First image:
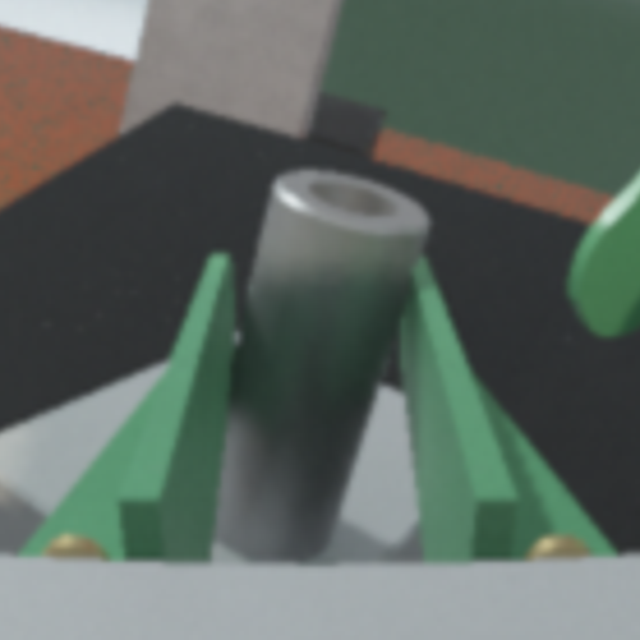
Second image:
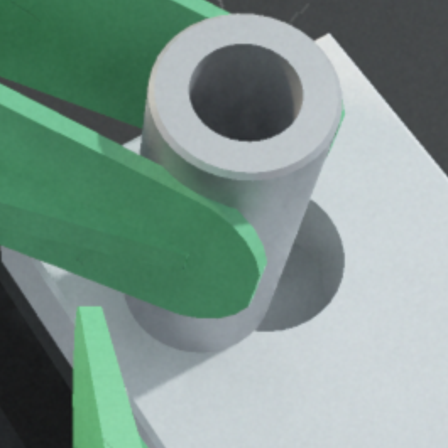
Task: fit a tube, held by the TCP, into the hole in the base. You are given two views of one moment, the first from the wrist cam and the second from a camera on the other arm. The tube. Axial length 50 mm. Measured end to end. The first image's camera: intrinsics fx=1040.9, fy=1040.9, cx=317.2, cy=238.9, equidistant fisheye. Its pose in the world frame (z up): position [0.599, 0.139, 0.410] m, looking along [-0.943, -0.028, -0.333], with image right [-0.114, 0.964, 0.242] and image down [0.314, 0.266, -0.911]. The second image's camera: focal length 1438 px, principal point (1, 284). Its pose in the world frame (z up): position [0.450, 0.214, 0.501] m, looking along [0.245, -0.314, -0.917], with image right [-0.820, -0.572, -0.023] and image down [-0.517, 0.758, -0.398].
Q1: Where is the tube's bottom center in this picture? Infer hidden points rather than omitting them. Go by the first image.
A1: (265, 519)

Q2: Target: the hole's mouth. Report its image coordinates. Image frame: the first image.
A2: (214, 486)

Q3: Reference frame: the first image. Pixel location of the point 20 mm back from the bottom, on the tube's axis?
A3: (297, 402)

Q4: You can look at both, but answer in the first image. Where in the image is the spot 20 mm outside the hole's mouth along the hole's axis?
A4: (242, 370)

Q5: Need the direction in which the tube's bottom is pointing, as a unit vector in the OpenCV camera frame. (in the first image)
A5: [-0.24, 0.91, 0.33]

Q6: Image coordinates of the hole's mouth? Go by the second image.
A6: (260, 254)

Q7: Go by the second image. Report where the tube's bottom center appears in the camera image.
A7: (197, 283)

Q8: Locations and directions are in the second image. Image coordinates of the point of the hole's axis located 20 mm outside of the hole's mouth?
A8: (283, 187)

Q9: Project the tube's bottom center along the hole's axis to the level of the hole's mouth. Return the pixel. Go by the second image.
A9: (196, 283)

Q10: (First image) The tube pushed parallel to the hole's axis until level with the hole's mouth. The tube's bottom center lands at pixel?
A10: (265, 520)

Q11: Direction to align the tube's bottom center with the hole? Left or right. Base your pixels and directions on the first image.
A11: Left

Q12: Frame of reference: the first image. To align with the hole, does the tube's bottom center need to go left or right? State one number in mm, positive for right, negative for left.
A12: -8.4

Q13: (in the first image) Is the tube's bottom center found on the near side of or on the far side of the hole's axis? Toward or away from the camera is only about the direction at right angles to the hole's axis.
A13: Near side

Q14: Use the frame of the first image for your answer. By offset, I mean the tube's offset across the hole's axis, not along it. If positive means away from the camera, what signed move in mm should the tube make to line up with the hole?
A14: +5.2 mm

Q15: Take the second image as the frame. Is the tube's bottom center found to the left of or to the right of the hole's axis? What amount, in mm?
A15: 7.1 mm left

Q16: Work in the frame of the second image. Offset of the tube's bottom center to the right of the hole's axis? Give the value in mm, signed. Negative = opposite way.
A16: -7.1
